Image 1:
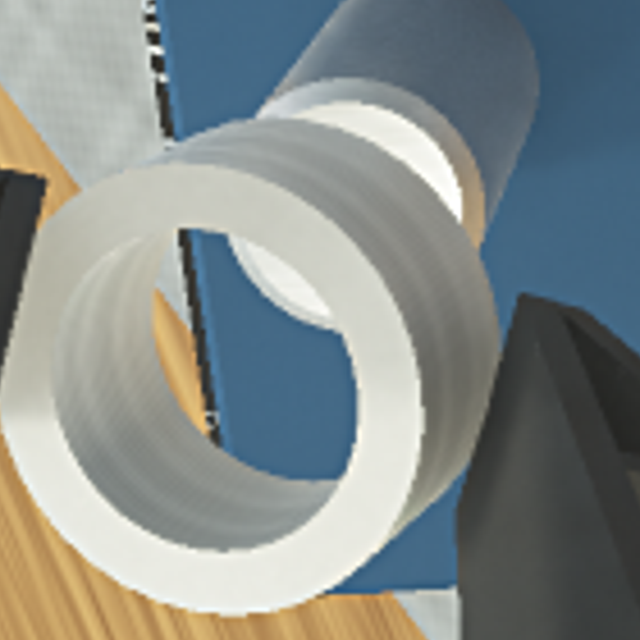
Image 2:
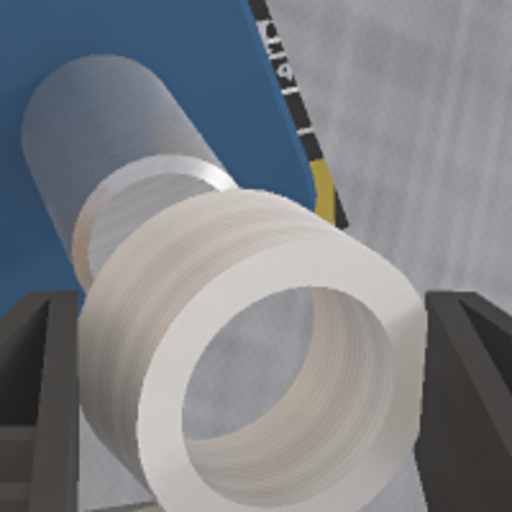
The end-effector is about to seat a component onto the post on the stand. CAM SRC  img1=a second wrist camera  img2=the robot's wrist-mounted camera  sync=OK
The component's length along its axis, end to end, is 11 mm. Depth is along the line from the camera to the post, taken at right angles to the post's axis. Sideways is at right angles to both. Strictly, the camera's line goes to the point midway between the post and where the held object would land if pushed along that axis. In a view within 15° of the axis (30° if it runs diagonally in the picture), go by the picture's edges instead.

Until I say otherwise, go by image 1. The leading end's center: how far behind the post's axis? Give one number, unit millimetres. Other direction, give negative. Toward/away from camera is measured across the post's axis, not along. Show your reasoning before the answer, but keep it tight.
Image 1: leading end at [295, 331], post at [350, 212]
Image 2: leading end at [215, 337], post at [166, 248]
Let g be the gap along the axis, d the offset away from image 1's camera, and s the offset to the right in image 1
s ≈ 0.6 mm
In image 1 it looks 6.5 mm out along the axis: 0.32 g + 0.95 d = 6.5
In image 2 it looks 7.2 mm out along the axis: 0.4 g - 0.68 d - 0.61 s = 7.2
Solving: g = 19.4 mm, d = 0.3 mm
=> 0.3

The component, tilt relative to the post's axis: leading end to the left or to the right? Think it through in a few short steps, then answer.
Leading end at [295, 331]
10 mm back along its center line: [214, 384]
If it were straight, that would be at [258, 396]
The difference has a component of 44.1 px to the left
At about 21.15 px/mm, that's 44.1 / 21.15 = 2.1 mm
Its rear end leans asin(2.1 / 10) = 12° that way, so its leading end points to the right
=> Right

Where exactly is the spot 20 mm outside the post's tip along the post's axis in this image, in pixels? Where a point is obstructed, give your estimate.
[287, 321]

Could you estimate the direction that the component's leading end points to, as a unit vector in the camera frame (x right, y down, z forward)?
[0.33, -0.22, 0.92]

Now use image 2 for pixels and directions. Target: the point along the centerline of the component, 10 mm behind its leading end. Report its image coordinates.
[280, 391]

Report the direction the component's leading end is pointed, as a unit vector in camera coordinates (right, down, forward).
[-0.39, -0.40, 0.83]

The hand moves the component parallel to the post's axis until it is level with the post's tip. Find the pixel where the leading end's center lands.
[161, 242]

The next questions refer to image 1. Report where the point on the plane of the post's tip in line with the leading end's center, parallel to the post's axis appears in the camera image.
[355, 224]
